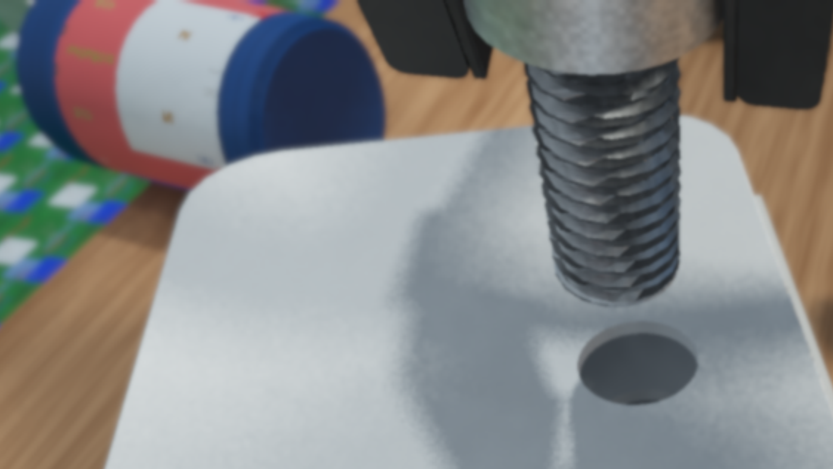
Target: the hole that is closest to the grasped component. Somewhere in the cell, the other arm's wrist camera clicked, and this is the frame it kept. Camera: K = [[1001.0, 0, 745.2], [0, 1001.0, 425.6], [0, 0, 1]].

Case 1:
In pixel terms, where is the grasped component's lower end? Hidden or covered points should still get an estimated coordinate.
(617, 263)
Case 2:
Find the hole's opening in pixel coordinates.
(638, 361)
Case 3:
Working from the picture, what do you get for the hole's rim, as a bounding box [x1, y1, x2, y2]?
[577, 321, 698, 405]
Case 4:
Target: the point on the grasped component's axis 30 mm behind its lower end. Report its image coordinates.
(601, 50)
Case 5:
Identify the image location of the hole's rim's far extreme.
(633, 321)
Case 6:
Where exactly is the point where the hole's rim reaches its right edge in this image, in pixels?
(698, 355)
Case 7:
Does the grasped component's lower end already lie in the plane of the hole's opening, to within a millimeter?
No
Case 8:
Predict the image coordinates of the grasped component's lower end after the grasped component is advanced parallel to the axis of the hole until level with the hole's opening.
(628, 358)
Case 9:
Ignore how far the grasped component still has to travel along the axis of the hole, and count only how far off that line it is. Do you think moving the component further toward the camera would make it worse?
No
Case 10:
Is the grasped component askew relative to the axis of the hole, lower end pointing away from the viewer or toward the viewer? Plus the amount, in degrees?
Away, 7°
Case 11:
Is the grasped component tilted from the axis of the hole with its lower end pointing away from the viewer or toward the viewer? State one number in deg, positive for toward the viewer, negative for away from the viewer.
-7
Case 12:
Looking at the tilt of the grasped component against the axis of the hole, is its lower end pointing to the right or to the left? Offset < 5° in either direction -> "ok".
ok
